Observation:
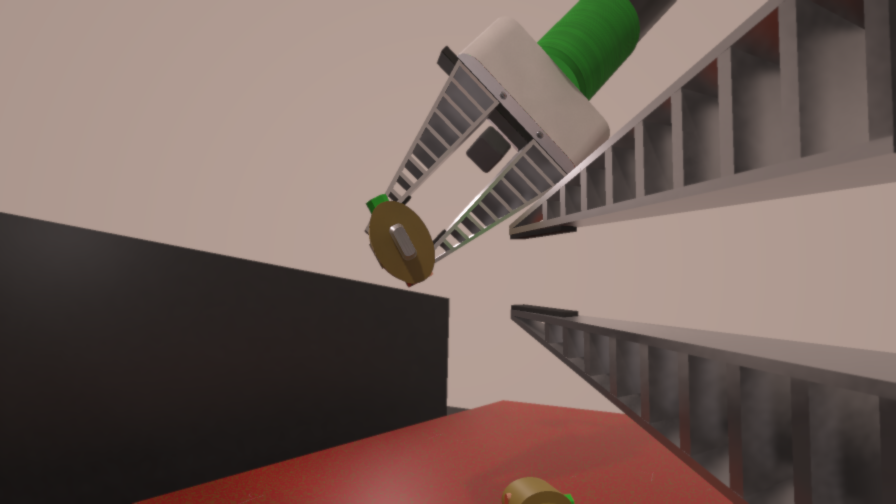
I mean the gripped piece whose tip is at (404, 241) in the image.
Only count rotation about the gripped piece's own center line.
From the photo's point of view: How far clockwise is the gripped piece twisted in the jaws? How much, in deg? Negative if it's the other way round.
+19
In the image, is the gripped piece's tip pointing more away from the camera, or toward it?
Toward
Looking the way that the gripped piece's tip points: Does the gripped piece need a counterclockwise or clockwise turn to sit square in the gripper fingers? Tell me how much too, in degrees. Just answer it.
19° clockwise
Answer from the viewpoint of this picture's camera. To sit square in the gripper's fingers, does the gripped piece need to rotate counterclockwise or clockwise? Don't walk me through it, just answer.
Counterclockwise
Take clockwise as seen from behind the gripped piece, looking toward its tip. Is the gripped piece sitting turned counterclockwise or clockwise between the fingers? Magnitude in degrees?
19° counterclockwise
